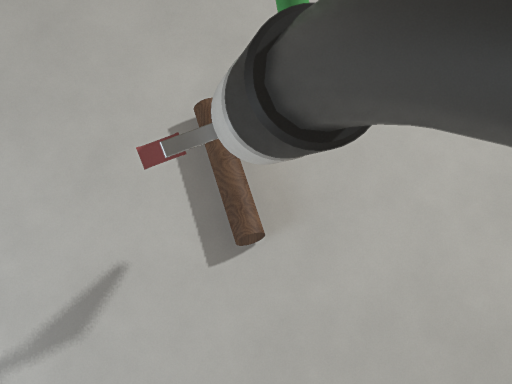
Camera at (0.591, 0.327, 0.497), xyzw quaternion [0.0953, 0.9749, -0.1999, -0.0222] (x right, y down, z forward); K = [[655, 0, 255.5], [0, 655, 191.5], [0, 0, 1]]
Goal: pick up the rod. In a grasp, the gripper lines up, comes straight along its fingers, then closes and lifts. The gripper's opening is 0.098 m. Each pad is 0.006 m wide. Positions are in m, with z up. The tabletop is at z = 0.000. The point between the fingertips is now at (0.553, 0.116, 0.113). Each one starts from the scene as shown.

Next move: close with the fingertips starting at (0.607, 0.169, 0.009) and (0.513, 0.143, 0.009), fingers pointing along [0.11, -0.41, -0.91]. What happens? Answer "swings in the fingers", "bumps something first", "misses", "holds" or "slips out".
holds

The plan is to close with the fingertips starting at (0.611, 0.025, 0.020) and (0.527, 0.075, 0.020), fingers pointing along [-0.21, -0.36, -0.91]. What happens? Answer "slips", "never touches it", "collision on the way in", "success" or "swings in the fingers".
slips

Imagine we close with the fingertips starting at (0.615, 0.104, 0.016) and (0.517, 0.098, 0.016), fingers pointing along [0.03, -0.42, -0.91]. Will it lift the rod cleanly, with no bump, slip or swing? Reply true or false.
true

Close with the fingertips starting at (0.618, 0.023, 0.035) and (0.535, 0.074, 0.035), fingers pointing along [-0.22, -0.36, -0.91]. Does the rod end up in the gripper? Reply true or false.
false

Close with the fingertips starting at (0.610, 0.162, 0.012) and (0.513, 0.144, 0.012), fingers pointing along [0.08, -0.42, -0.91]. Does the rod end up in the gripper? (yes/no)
yes

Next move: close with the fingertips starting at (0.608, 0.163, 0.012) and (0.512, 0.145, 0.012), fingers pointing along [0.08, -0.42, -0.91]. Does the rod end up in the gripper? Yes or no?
Yes

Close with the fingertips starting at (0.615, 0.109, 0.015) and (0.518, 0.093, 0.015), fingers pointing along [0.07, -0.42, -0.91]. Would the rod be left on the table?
No.
